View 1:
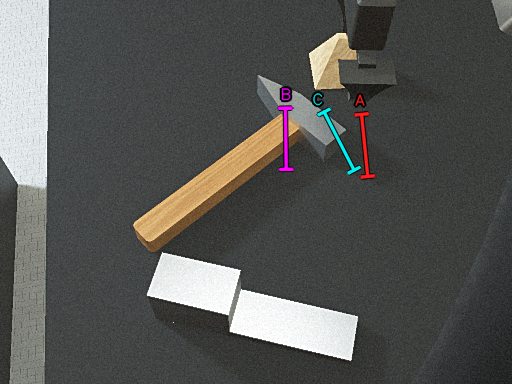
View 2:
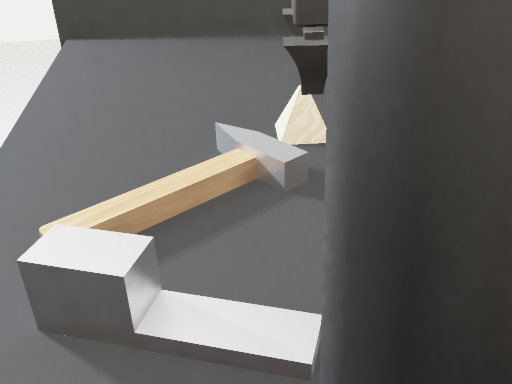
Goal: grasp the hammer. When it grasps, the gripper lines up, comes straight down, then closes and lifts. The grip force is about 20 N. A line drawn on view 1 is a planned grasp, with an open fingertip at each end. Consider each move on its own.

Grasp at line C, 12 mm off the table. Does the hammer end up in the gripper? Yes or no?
No

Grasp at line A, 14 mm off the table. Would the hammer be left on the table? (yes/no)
yes
